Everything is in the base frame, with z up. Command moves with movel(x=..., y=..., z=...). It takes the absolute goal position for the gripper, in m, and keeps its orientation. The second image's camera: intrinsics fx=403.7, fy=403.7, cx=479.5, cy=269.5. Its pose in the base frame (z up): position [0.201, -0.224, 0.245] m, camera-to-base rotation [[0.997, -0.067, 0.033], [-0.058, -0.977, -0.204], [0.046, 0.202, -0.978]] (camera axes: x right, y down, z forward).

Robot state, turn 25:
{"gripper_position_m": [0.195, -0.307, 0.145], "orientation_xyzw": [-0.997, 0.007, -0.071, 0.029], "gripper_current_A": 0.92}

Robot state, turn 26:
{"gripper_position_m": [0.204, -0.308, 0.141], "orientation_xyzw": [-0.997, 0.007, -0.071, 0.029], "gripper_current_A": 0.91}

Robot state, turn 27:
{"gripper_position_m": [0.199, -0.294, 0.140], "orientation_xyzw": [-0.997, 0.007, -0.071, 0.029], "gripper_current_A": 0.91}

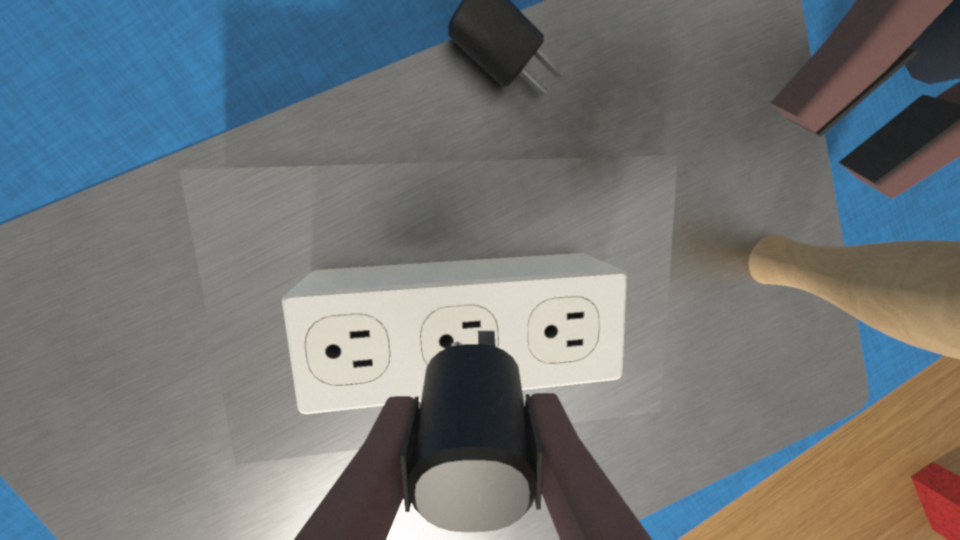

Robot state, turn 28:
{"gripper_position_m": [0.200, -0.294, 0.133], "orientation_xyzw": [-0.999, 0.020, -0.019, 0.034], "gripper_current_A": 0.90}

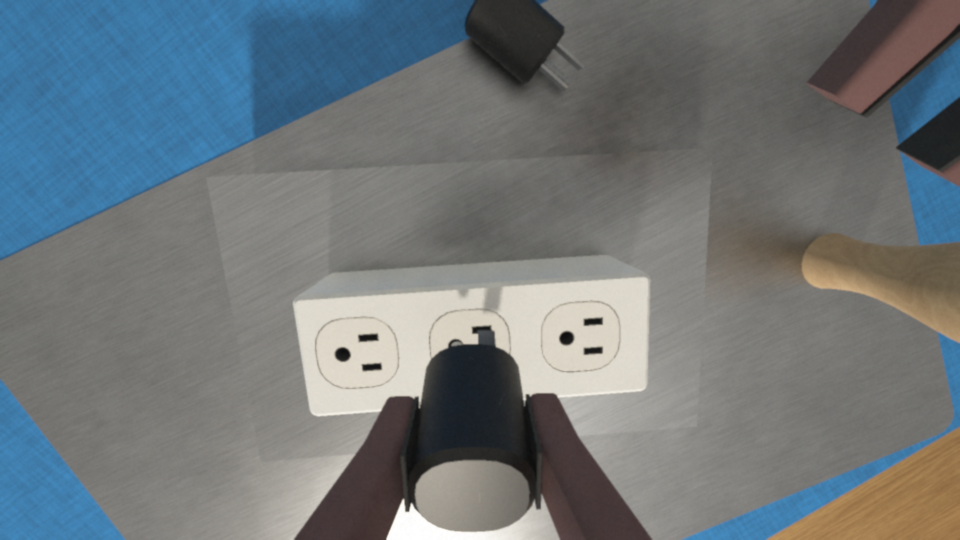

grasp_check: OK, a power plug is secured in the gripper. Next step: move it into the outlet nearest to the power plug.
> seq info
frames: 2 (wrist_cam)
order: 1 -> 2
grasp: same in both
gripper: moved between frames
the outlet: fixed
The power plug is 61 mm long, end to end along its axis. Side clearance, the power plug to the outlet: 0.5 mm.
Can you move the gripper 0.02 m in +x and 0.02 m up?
movel(x=0.220, y=-0.294, z=0.153)
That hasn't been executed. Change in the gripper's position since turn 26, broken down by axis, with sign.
[-0.004, 0.014, -0.008]
